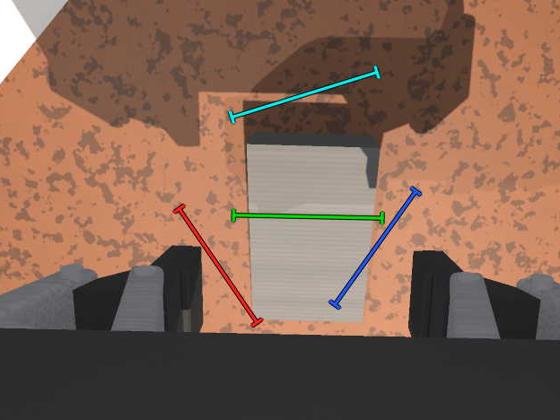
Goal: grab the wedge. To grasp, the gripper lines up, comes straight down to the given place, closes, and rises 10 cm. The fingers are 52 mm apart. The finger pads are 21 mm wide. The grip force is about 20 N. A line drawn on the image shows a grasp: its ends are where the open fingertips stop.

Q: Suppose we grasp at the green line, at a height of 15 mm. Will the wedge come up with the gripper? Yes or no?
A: Yes
